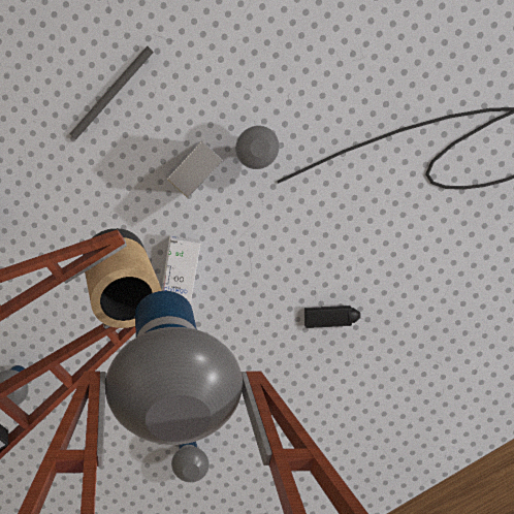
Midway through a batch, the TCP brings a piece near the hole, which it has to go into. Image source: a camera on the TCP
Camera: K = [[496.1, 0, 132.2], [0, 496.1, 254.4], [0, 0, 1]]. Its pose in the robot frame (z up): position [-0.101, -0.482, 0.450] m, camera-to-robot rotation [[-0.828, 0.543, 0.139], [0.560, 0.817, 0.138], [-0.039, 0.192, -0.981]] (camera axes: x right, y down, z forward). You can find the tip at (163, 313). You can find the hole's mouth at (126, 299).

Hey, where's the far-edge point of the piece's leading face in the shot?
(170, 334)
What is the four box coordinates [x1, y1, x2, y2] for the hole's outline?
[100, 276, 152, 320]
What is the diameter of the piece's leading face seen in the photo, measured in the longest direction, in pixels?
55
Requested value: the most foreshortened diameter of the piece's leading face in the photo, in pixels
44
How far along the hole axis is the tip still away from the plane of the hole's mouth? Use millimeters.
17.3 mm
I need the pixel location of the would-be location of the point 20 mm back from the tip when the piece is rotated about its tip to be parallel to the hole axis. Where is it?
(180, 356)
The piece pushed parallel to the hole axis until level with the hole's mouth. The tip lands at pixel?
(151, 283)
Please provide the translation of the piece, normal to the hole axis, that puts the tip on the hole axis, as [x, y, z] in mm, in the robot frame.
[10.3, -0.1, 0.0]
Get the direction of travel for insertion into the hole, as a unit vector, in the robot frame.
[0.00, -0.39, -0.92]
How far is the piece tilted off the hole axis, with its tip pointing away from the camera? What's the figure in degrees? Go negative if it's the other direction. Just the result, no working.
3
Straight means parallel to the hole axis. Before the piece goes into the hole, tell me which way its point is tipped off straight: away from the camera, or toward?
Away
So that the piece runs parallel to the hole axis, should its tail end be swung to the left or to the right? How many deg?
8 deg right
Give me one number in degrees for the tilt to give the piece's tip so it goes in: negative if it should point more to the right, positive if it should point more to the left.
+8°
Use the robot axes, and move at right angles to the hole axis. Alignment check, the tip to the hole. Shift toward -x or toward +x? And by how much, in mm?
10.3 mm +x
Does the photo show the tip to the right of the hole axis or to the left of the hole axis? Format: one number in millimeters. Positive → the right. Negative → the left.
9.9
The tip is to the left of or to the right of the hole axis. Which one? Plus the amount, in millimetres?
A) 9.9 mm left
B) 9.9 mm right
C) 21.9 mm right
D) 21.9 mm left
B
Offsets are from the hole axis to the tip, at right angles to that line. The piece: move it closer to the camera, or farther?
Farther
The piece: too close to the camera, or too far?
Too close
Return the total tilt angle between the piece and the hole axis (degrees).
9
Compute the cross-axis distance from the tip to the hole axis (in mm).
10.3
